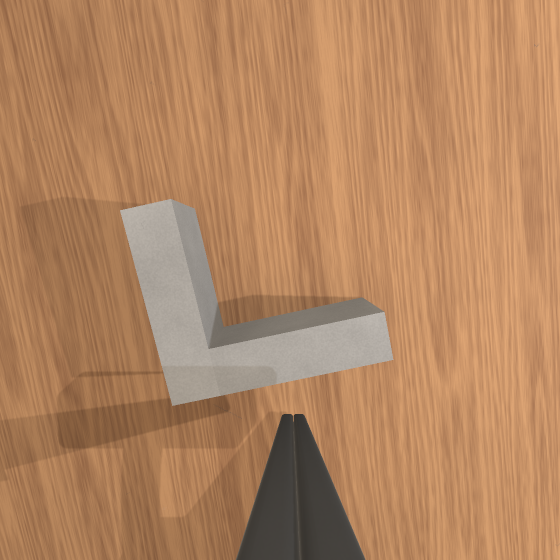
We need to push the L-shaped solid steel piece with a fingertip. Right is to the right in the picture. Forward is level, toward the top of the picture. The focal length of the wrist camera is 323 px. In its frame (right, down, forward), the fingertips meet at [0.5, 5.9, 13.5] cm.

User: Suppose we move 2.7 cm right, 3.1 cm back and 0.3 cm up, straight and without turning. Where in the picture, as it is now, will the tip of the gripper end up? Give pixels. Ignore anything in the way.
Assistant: [358, 496]

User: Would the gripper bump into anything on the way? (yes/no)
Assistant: no
